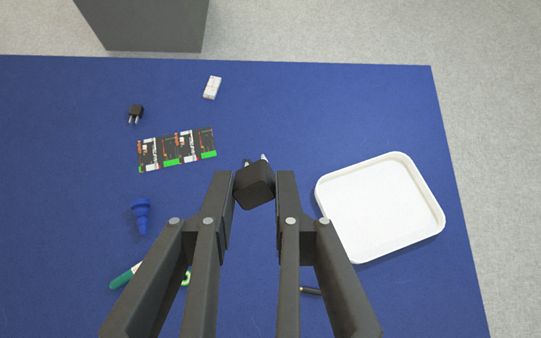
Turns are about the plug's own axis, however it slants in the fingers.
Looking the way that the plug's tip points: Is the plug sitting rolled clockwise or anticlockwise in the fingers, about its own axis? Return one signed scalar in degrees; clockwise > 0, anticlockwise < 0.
-29
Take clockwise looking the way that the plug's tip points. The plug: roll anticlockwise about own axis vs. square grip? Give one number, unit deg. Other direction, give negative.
29
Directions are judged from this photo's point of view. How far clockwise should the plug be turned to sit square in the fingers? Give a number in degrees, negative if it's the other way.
29
